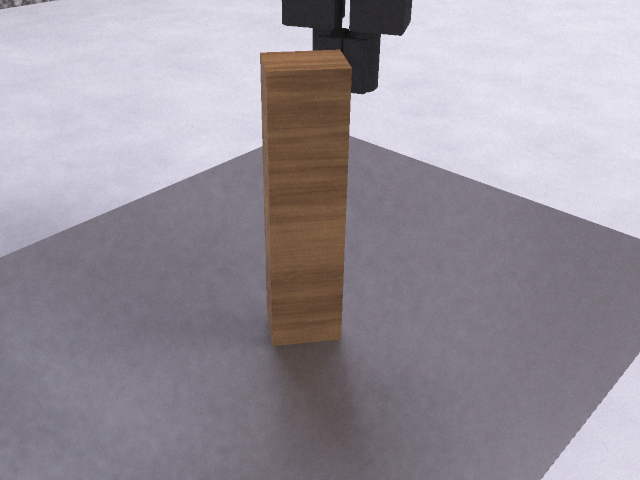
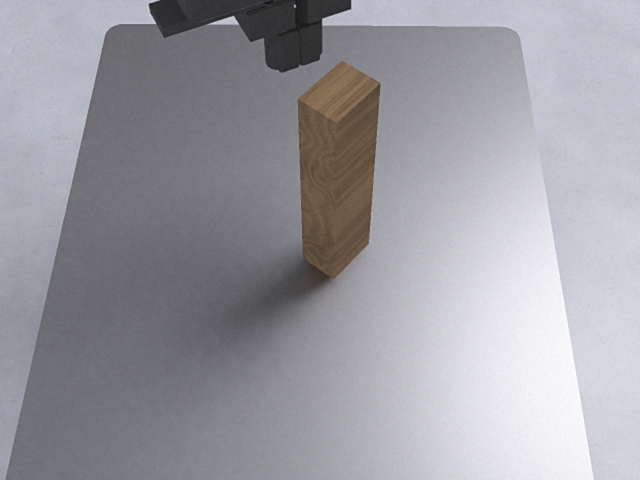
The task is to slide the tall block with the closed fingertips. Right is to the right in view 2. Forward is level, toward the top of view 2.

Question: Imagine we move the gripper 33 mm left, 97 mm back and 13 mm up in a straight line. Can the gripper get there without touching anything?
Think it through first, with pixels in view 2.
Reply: Path of the gripper's tip: (294, 57) to (212, 194)
Height above the table: 95 mm to 108 mm
Nothing is in the way.
Answer: Yes
